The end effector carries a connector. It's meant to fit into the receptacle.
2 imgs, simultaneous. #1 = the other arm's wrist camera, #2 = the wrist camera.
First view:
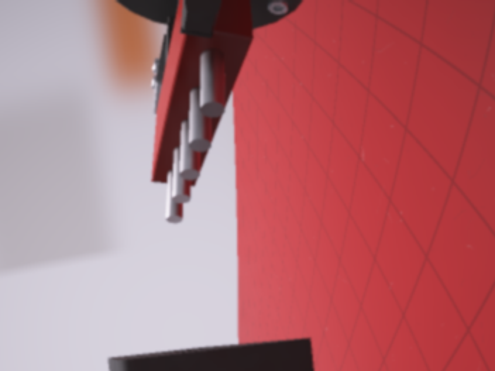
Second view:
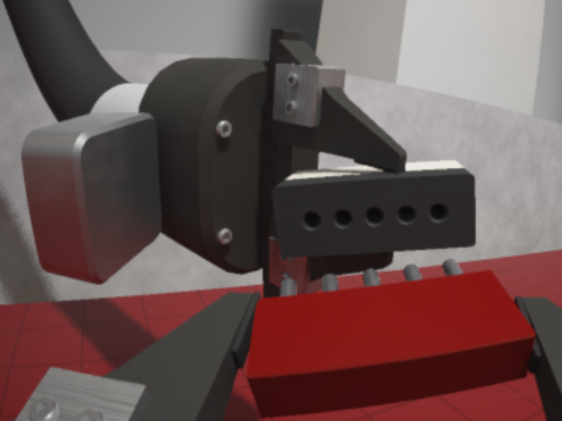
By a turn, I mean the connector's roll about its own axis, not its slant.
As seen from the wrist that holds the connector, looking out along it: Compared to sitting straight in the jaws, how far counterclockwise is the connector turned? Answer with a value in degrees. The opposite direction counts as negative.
+3

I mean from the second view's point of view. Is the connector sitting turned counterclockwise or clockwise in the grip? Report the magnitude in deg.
3° counterclockwise
